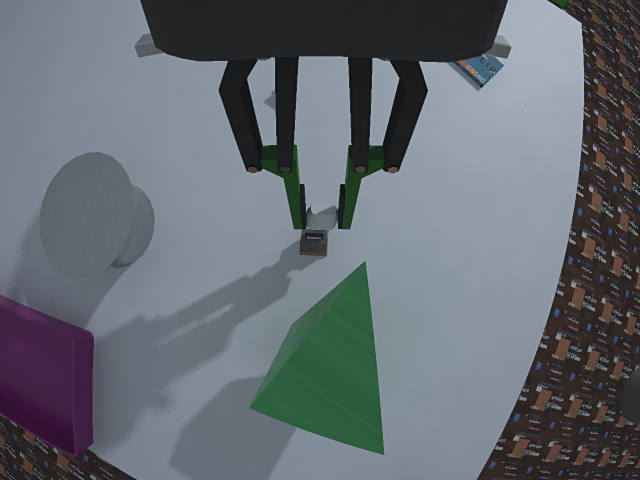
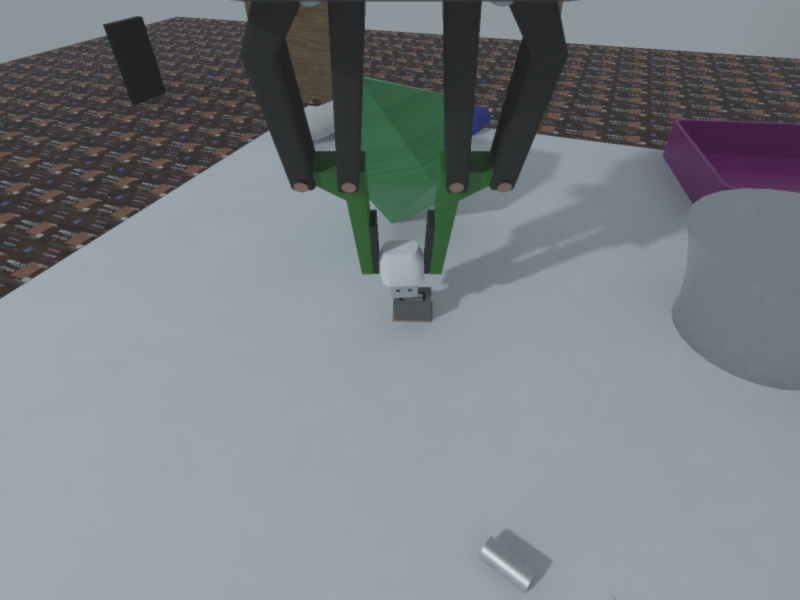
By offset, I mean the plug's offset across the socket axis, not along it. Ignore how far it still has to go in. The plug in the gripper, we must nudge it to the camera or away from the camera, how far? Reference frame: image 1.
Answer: To the camera, 2.1 mm.
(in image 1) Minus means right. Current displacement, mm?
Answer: -3.3 mm
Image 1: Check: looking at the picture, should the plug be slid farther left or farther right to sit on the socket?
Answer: Farther left
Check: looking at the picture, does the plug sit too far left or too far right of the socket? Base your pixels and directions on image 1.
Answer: Too far right
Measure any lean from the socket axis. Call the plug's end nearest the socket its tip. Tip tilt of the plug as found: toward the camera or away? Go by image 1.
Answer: As found, the tip is tilted 4° away from the camera.
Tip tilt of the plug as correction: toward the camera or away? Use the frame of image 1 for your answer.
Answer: As correction, the tip should be tilted 4° toward the camera.
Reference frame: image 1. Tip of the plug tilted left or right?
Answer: Left
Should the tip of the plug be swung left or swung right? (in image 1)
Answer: It should be swung right.
